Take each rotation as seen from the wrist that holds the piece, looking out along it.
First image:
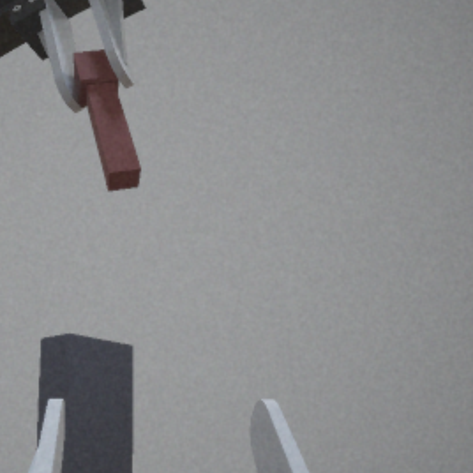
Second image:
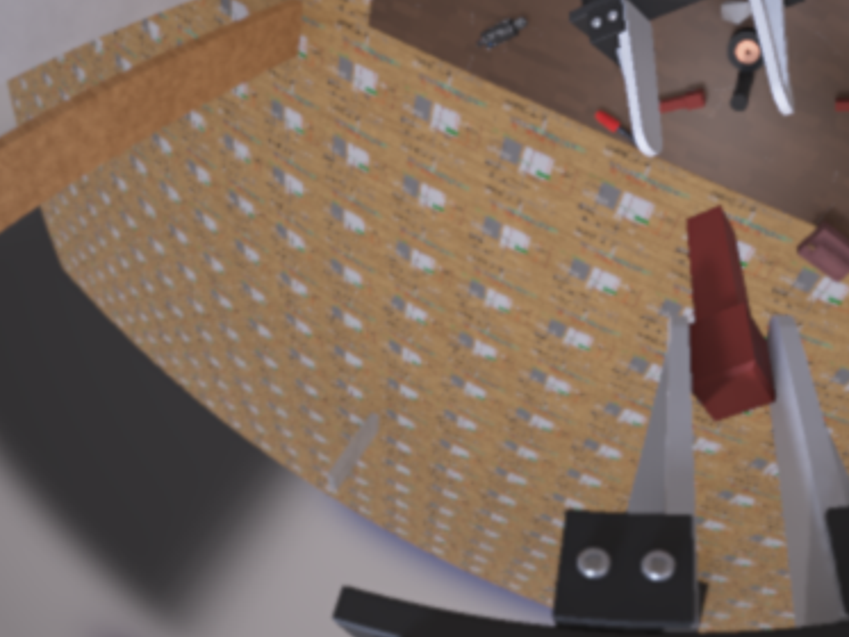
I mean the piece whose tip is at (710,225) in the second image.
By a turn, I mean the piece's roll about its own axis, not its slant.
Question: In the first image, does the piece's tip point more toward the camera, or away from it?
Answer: toward
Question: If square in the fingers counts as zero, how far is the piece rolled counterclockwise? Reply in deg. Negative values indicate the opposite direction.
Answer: +28.3
